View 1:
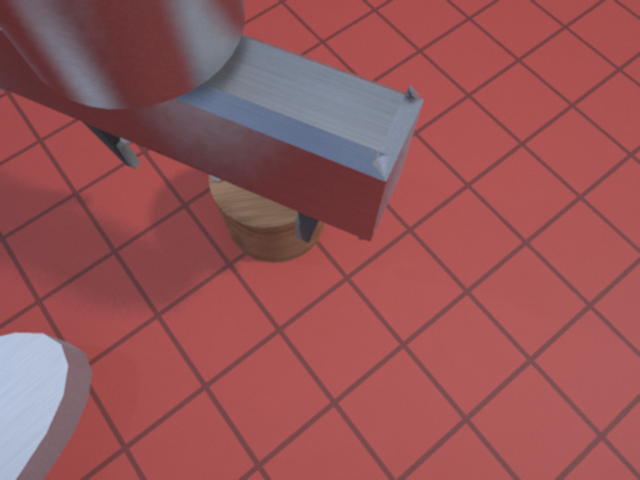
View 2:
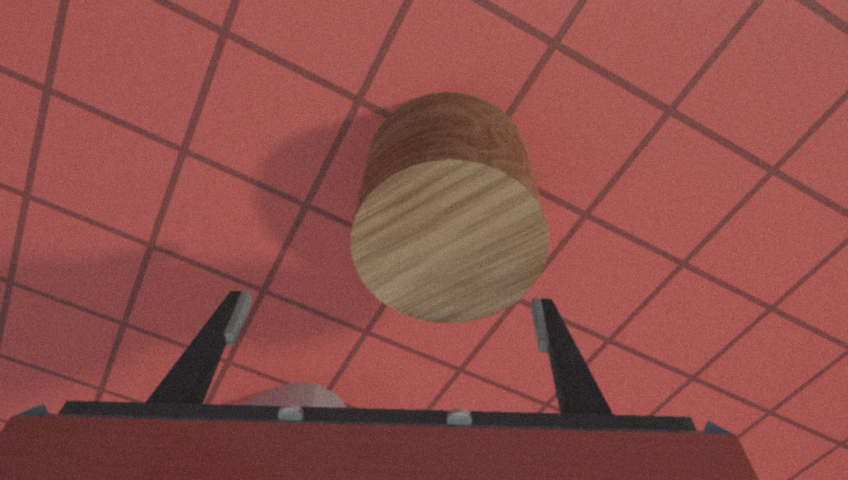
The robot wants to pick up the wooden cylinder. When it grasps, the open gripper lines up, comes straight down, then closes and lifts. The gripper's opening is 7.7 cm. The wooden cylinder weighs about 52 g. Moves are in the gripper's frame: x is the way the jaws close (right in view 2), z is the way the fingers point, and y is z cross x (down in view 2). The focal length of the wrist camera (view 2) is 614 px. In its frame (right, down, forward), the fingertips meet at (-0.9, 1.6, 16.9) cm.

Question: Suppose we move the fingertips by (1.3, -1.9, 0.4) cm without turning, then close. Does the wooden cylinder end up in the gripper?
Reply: Yes
